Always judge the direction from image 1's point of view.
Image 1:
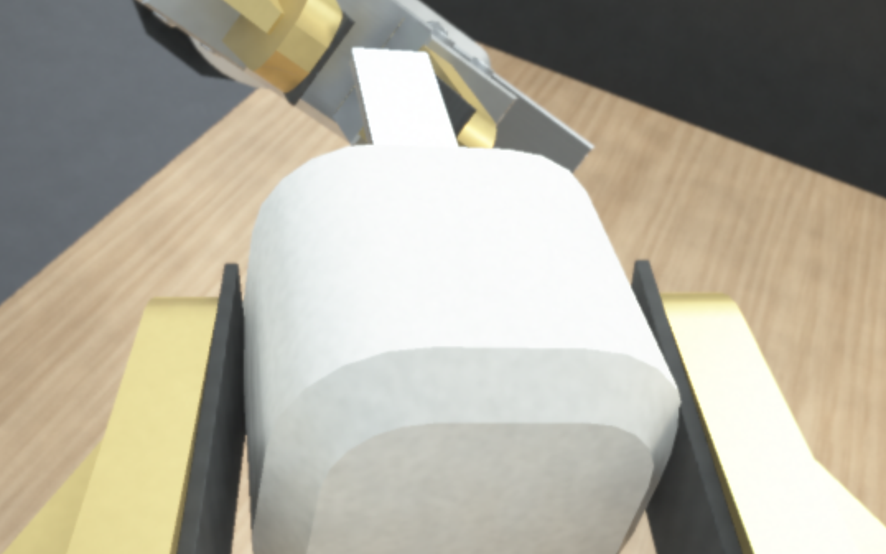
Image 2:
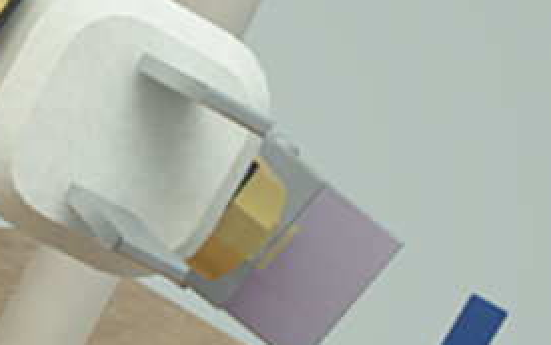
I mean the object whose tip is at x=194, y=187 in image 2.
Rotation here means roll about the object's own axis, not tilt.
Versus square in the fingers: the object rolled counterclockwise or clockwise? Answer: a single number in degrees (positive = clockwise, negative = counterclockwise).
10

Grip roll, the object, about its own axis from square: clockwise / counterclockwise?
Clockwise

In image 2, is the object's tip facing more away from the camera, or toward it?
Toward
